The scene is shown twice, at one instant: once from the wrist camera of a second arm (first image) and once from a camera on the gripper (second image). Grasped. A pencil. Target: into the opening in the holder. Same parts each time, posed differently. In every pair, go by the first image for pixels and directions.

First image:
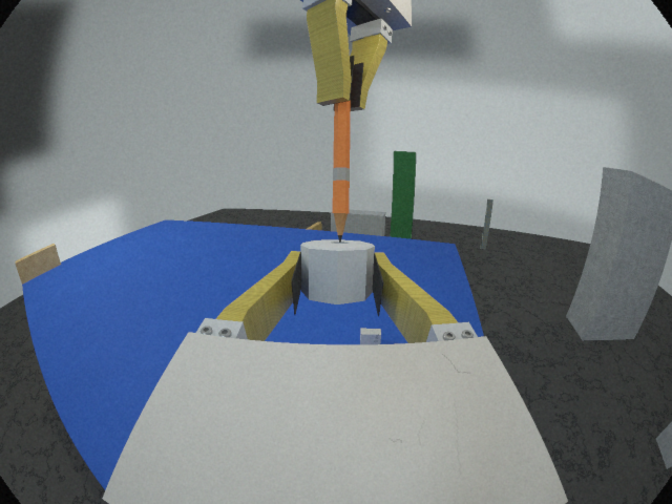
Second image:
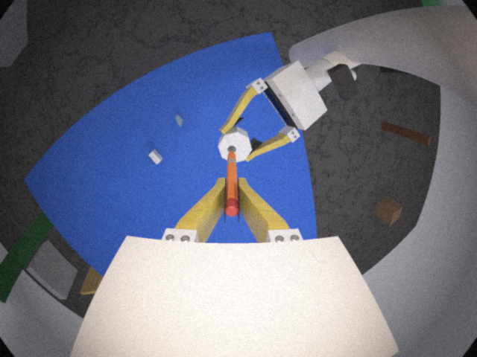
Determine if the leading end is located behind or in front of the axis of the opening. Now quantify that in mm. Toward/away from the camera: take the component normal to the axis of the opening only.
0.0 mm
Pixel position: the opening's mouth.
(340, 242)
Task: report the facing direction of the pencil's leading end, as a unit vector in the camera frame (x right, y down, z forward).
[-0.02, 0.99, 0.15]
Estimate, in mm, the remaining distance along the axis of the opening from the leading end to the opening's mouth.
0.1 mm

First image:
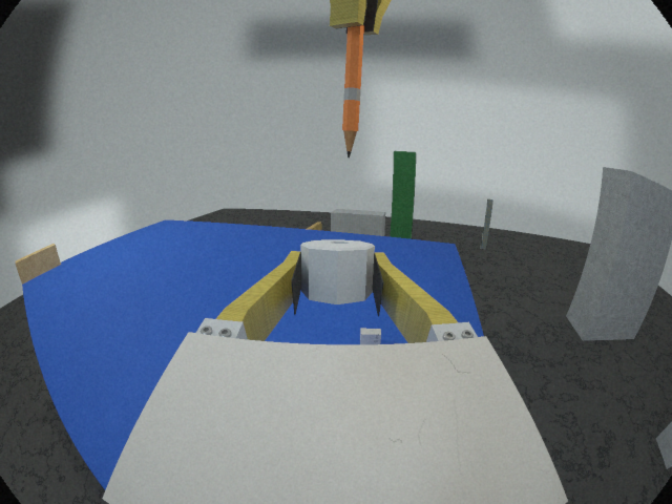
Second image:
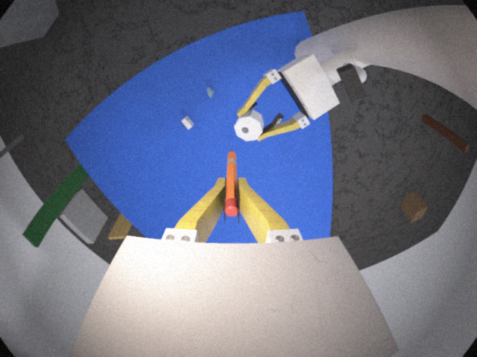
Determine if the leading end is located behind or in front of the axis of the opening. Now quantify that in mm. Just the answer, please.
behind, 7.2 mm
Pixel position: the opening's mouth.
(340, 242)
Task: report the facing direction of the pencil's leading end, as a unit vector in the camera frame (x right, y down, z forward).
[-0.05, 0.89, 0.46]
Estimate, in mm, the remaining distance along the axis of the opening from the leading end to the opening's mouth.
56.1 mm

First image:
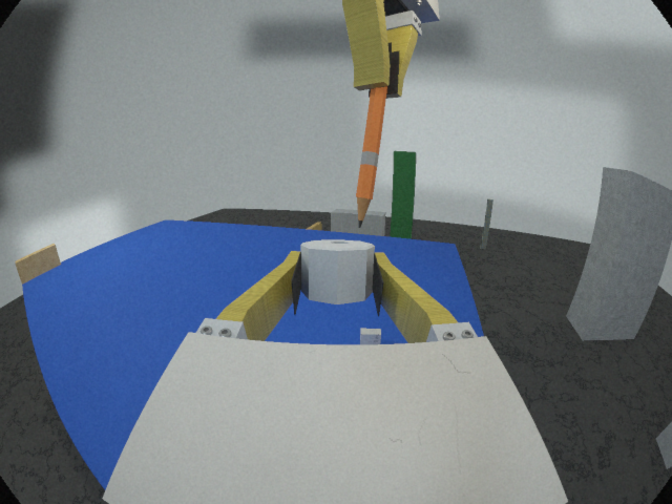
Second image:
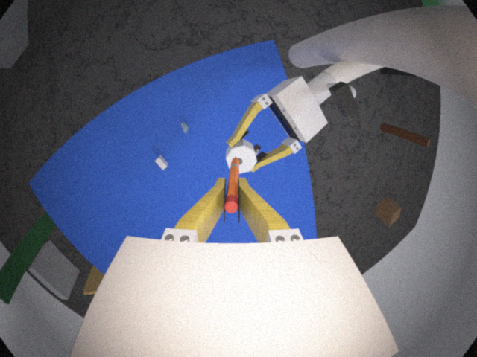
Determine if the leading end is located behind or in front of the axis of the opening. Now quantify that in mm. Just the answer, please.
in front, 3.4 mm
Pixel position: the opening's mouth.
(340, 242)
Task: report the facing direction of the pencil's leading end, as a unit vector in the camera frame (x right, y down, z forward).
[-0.14, 0.97, 0.19]
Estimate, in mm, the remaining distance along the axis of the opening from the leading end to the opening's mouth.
9.9 mm
